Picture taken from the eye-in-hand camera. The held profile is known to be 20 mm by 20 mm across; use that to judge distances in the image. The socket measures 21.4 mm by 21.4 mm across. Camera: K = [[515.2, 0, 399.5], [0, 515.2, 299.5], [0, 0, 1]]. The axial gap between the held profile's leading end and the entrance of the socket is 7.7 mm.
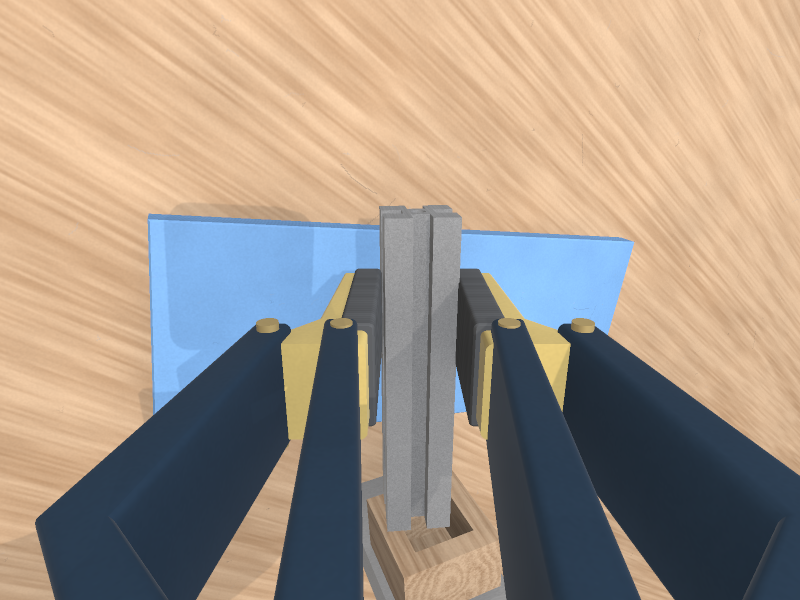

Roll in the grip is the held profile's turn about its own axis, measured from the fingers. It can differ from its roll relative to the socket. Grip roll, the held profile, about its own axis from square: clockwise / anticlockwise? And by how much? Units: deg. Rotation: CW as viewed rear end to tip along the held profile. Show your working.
Across its tip, its midline runs from [385, 509] to [443, 504]
Square in the fingers, that would run from [385, 507] to [444, 507]
So it's rolled about 6° anticlockwise
So: anticlockwise, 6°
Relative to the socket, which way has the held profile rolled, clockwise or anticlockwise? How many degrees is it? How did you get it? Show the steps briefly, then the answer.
Across its tip, its midline runs from [385, 509] to [443, 504]
Matched to the socket, that would run from [387, 515] to [441, 499]
So it's rolled about 16° clockwise
So: clockwise, 16°
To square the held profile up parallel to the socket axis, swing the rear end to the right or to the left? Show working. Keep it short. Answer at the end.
Tip at [414, 507]
50 mm back along its center line: [416, 374]
If it were straight, that would be at [409, 380]
The difference has a component of 7.1 px to the right
At about 3.31 px/mm, that's 7.1 / 3.31 = 2.1 mm
Its rear end leans asin(2.1 / 50) = 2° that way, so its tip points to the left
So: left
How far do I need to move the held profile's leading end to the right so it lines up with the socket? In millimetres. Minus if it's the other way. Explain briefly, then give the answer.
Tip at [414, 507], socket at [431, 518]
Gap along the axis ≈ 7.7 mm
Pushed straight in, it lands at [415, 524]
Its miss has a component of 15.9 px to the left
Scale that way ≈ 2.9 px/mm
Offset = 15.9 / 2.9 = 5.5 mm
So: 5.5
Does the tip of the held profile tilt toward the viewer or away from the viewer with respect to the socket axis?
toward
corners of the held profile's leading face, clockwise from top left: [382, 489], [438, 485], [449, 526], [387, 531]
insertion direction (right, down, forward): [0.04, 0.92, 0.40]
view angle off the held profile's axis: 49°
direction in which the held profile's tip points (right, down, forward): [0.00, 0.94, 0.33]
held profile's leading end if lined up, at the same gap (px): [430, 501]
